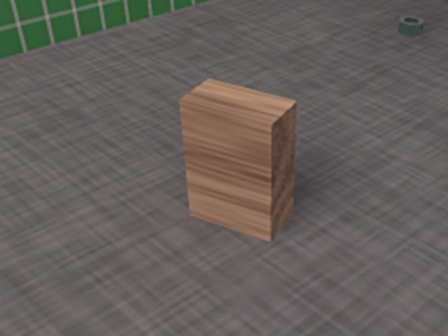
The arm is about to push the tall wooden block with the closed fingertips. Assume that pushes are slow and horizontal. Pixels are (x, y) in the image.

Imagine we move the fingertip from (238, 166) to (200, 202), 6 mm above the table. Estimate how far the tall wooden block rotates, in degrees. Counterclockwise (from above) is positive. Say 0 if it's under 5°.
43
